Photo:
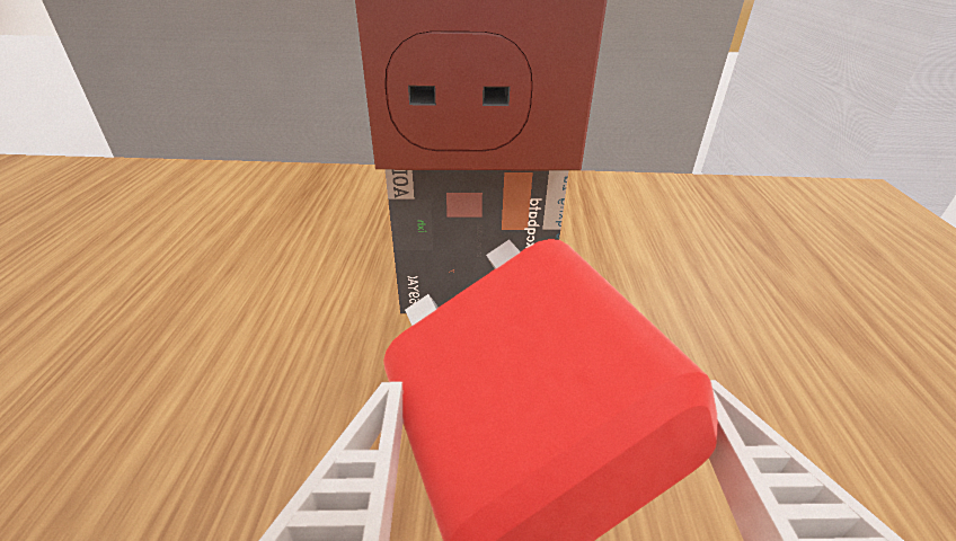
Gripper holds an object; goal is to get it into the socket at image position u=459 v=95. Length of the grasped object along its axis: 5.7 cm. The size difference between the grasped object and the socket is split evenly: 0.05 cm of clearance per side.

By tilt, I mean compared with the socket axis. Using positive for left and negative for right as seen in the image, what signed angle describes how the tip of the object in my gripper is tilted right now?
21.1°
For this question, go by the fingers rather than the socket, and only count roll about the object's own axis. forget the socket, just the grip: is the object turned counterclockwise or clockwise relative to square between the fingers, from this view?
counterclockwise
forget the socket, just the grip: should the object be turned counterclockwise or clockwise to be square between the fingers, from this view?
clockwise
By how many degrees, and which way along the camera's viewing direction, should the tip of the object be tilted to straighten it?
1.9° toward the camera
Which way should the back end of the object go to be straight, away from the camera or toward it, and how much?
Away from the camera, 1.9 degrees.
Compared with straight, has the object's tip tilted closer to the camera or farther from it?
Farther from the camera.
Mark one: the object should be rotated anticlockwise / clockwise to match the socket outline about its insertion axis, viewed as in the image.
clockwise
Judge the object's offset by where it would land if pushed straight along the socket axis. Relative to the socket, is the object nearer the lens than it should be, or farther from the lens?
Farther
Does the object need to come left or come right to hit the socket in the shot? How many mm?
Left, 1.3 mm
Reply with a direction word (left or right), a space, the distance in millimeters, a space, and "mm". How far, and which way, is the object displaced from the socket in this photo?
right 1.3 mm
